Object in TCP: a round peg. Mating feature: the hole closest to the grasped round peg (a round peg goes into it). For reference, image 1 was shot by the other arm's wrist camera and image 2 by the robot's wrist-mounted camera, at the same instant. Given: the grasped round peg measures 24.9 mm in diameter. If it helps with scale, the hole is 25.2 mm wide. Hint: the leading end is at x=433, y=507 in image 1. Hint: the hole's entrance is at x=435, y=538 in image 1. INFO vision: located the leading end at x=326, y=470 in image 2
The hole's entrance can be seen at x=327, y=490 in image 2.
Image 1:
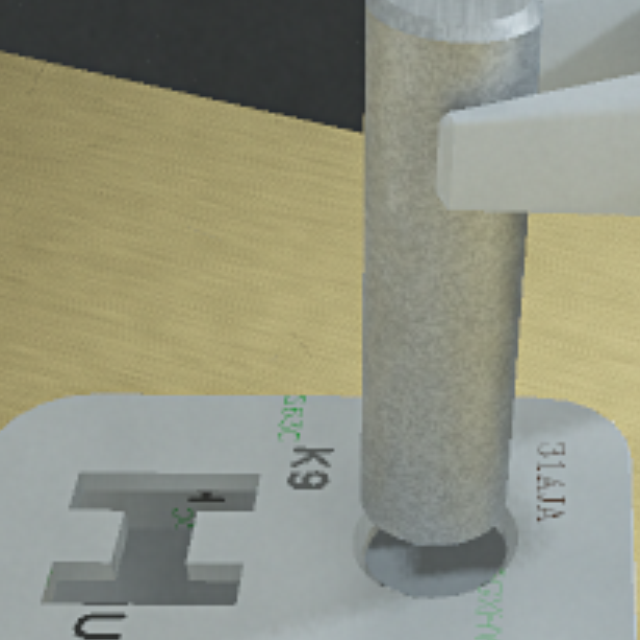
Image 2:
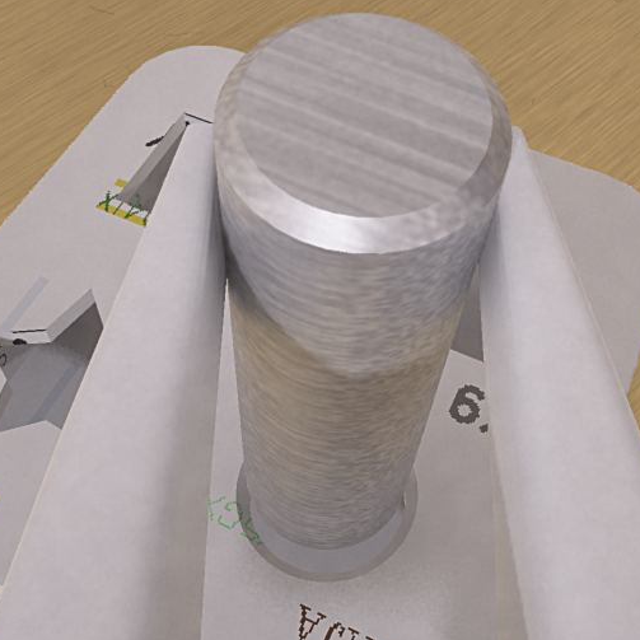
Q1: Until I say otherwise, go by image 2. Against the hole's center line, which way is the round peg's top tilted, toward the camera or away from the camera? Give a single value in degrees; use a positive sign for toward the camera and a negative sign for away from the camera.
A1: 6.4
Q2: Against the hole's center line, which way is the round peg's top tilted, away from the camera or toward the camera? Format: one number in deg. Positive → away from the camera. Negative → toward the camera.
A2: -6.4
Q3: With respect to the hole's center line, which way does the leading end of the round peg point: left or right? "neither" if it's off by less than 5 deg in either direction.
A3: neither
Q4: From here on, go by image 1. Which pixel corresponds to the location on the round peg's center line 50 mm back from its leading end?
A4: x=444, y=251
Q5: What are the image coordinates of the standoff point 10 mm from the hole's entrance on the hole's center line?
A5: x=432, y=496
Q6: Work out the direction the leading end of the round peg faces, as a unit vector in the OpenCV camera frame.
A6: [-0.09, 0.76, 0.64]
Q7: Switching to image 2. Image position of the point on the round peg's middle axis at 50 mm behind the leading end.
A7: x=341, y=329
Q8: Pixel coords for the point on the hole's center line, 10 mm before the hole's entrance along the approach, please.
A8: x=326, y=463
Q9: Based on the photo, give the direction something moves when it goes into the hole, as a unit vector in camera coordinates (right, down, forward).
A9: [0.00, 0.64, 0.77]
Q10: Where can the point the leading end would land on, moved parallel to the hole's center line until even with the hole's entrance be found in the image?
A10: x=326, y=490
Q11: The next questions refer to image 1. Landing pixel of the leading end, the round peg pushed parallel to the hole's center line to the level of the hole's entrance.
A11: x=435, y=538
